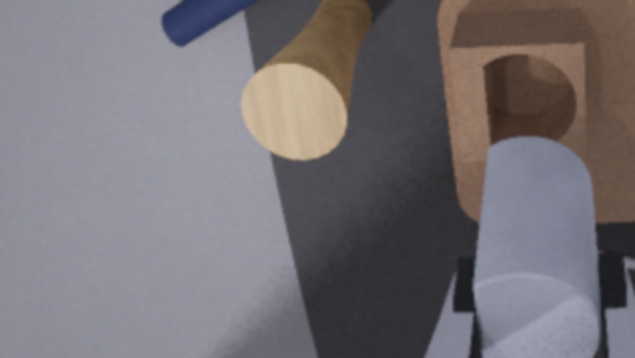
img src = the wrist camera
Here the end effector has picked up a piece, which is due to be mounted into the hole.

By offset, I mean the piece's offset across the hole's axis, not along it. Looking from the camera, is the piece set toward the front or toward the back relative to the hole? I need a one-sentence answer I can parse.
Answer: It is set toward the front.
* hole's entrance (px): (520, 104)
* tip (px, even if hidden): (528, 189)
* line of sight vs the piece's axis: 34.5°
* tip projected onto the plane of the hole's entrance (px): (532, 96)
